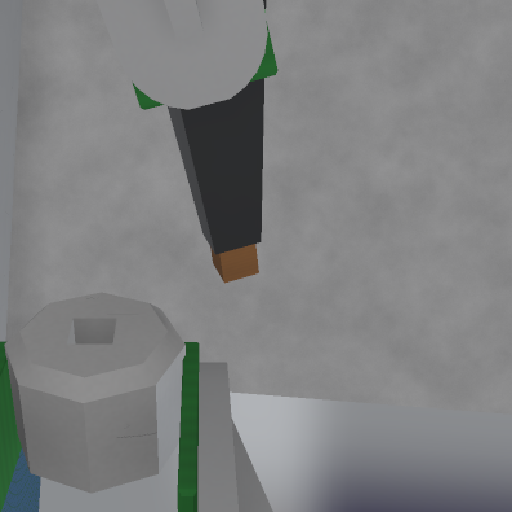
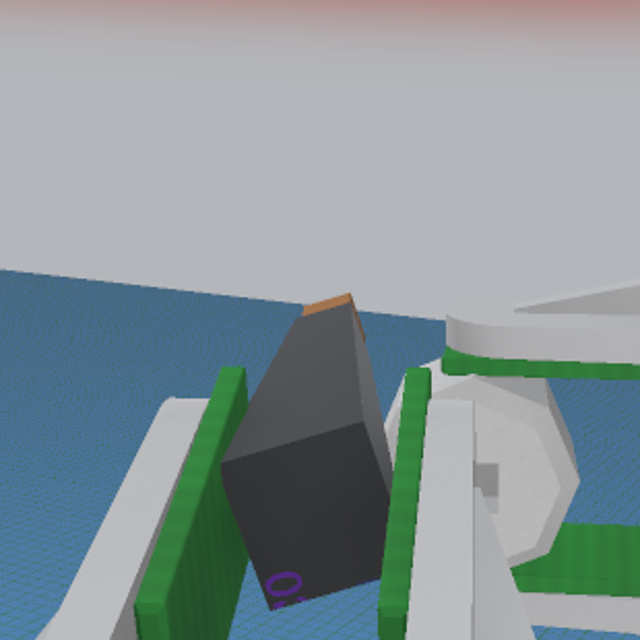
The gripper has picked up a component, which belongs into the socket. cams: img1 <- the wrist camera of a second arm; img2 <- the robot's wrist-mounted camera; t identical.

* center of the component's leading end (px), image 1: (235,269)
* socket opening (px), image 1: (92,331)
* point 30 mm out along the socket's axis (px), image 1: (75,113)
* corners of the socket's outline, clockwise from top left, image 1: (73,318), (116,318), (112,344), (66,344)
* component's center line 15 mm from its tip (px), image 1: (223,180)
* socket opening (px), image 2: (472,488)
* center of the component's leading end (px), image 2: (334,320)
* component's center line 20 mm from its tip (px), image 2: (327,394)
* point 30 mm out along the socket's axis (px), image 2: (468,607)
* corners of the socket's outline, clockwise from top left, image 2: (445,463), (498,463), (498,514), (445,514)
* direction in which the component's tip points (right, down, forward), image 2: [-0.04, -0.25, 0.97]
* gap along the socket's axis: 1 mm
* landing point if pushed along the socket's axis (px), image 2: (335,319)
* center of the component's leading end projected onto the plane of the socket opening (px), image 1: (235,272)
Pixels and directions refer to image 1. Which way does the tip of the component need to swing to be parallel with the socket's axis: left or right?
left
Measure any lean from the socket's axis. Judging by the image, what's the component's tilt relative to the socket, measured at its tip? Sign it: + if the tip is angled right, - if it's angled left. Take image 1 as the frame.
8°
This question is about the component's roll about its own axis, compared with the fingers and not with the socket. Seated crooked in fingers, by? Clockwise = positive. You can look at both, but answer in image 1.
-16°
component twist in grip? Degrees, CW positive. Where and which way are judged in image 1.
-16°
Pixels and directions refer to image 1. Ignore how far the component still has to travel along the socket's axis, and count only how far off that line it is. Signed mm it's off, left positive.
-20 mm
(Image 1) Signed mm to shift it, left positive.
20 mm
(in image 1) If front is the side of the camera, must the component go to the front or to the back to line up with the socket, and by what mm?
To the front, 14 mm.
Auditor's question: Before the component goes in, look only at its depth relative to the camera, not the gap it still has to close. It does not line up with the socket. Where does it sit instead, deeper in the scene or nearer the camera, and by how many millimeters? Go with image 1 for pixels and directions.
Deeper in the scene, 14 mm
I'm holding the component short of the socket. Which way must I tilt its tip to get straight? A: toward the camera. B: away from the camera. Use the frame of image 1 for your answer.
A
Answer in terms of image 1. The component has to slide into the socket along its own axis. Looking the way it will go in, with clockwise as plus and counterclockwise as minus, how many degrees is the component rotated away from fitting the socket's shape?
-16°
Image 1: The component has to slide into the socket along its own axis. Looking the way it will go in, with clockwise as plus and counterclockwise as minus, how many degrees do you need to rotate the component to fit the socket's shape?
+16°
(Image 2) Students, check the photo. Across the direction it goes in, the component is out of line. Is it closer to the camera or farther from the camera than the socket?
Closer
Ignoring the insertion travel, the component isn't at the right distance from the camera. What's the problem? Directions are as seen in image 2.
It's too close to the camera.
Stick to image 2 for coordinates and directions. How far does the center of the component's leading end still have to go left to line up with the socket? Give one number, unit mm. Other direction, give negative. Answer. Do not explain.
-19
